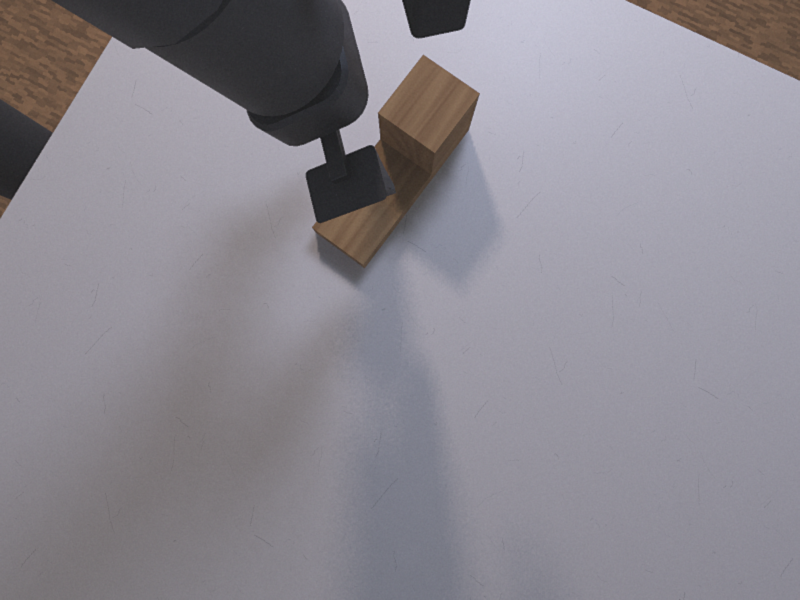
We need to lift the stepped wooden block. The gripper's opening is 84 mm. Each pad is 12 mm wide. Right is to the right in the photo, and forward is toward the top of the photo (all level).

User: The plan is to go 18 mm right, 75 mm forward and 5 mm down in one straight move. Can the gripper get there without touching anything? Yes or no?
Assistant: Yes
